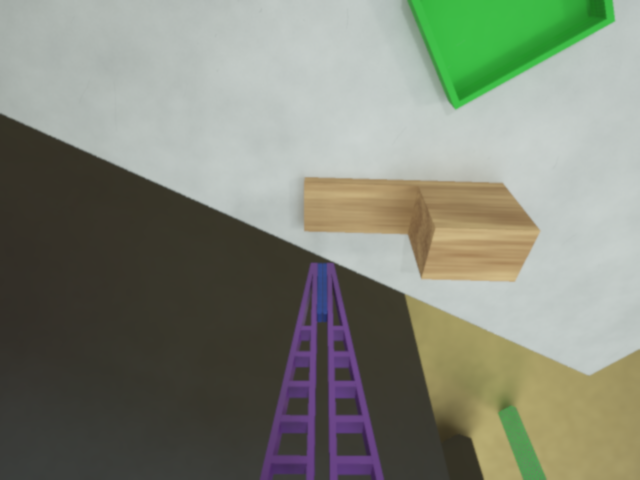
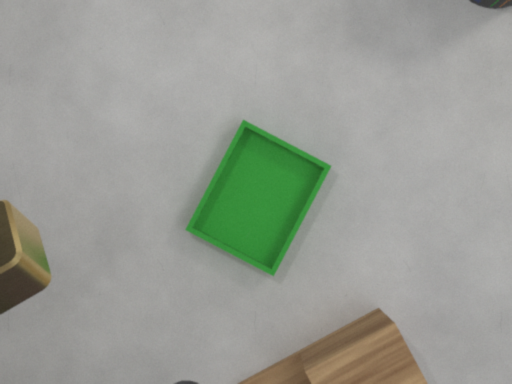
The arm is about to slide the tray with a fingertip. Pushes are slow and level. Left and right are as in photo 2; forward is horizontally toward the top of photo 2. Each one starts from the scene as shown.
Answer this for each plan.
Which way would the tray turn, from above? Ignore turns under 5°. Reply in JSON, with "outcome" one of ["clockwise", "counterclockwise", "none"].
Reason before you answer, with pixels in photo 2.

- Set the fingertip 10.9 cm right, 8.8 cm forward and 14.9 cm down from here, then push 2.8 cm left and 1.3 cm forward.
Center of mass: [258, 197]
Path: [323, 228] to [286, 210]
The line of the push goes through the center of mass.
That leaves almost no lever to turn it.
Answer: {"outcome": "none"}

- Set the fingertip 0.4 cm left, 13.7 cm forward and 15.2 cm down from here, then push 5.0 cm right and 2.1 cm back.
Center of mass: [258, 197]
Path: [175, 164] to [239, 191]
Looking along the push, its line passes 0.1 cm right of the center of mass.
That leaves almost no lever to turn it.
Answer: {"outcome": "none"}
